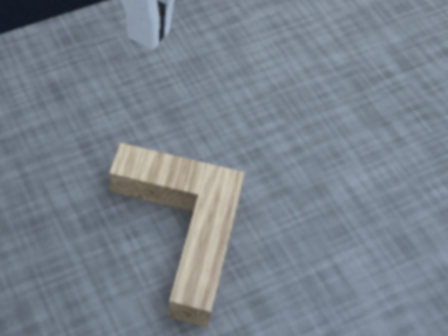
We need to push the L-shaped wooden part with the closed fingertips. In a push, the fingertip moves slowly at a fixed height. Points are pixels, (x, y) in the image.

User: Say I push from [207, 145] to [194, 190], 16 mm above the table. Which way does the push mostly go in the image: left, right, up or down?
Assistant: down

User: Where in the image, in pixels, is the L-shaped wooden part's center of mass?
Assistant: [188, 217]

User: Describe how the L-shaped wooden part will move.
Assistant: It slides along with almost no turn.
